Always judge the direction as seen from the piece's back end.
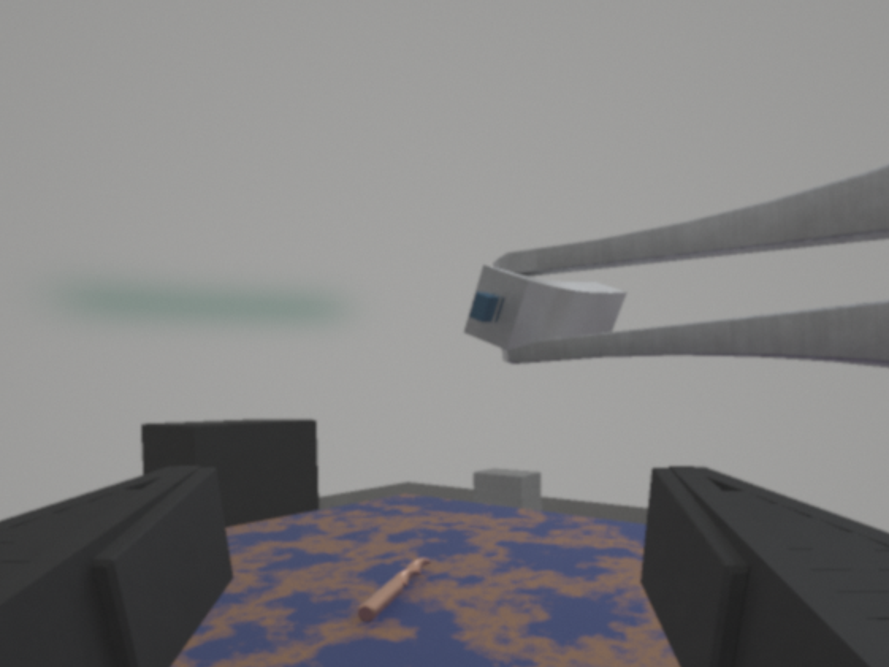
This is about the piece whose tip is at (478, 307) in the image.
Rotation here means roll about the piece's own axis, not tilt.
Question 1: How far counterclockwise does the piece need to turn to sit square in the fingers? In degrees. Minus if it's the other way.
-26
